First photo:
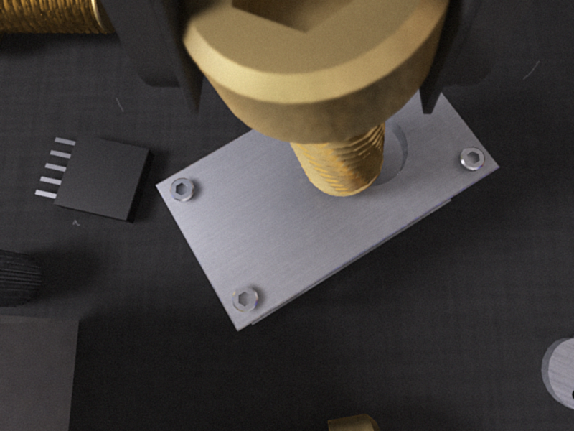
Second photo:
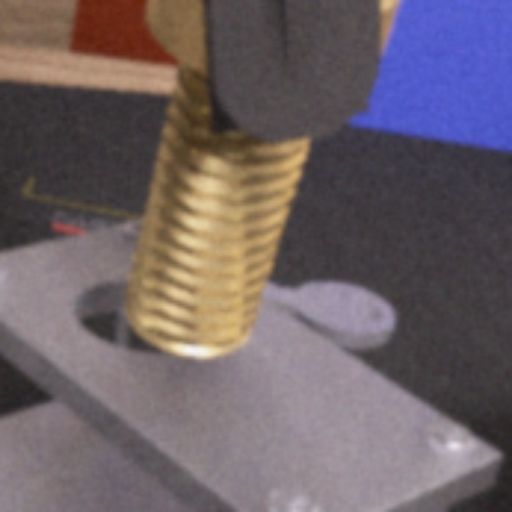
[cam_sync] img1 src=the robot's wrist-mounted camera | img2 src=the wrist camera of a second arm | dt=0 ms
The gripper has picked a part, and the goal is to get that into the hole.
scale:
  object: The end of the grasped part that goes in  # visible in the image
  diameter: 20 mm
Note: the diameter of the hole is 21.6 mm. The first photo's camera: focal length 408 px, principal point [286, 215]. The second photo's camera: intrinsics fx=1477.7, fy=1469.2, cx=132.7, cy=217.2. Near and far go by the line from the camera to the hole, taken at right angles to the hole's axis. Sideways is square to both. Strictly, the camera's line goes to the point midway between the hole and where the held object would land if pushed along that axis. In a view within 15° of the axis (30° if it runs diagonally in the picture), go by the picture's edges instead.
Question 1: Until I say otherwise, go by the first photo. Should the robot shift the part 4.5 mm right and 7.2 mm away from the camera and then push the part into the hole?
No. Swing the part's top 9 degrees right and 4 degrees away from the camera, pivoting on its tip. Then make that move, and slide it straight in.
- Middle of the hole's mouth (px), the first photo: [366, 147]
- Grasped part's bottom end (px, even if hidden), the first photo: [342, 159]
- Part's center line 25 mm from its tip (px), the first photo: [333, 114]
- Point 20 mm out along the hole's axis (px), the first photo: [382, 111]
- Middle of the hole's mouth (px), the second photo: [142, 316]
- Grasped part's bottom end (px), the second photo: [187, 315]
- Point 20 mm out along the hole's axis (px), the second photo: [163, 200]
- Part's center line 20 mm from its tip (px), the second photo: [216, 209]
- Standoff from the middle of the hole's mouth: 4.4 mm
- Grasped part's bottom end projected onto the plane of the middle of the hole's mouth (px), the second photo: [182, 341]
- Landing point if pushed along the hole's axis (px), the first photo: [340, 165]
